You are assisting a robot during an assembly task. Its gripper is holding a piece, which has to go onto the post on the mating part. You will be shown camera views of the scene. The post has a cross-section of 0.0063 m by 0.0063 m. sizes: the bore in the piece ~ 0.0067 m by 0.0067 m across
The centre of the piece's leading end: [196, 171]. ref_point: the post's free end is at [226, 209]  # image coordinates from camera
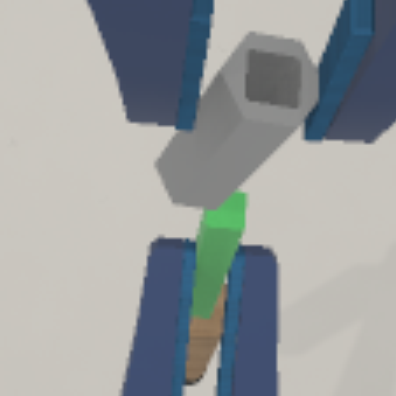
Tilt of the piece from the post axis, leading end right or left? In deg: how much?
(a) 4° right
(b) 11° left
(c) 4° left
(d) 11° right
b
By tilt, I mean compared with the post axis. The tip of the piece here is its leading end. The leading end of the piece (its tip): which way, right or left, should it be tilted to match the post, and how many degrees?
Right, 11°
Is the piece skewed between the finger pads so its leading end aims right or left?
left
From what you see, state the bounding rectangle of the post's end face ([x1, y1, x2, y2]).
[205, 188, 246, 230]
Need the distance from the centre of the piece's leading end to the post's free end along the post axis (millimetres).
13.1 mm
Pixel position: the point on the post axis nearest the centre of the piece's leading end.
[234, 182]
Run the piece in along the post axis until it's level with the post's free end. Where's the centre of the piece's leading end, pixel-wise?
[191, 198]
